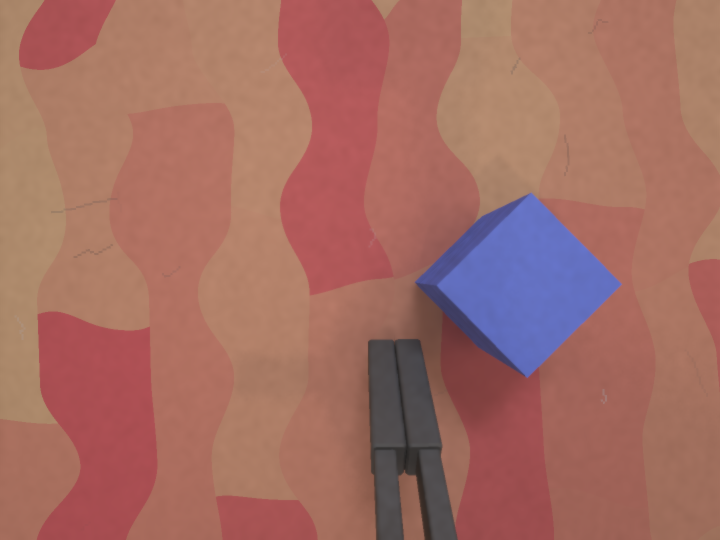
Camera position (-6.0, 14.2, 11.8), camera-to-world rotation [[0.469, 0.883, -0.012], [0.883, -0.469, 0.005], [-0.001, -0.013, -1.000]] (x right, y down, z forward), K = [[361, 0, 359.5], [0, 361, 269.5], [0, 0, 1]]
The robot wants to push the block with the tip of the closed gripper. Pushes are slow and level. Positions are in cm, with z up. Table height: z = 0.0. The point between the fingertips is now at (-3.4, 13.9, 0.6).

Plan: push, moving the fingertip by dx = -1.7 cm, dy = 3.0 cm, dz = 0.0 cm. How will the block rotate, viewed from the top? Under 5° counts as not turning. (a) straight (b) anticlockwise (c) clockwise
c
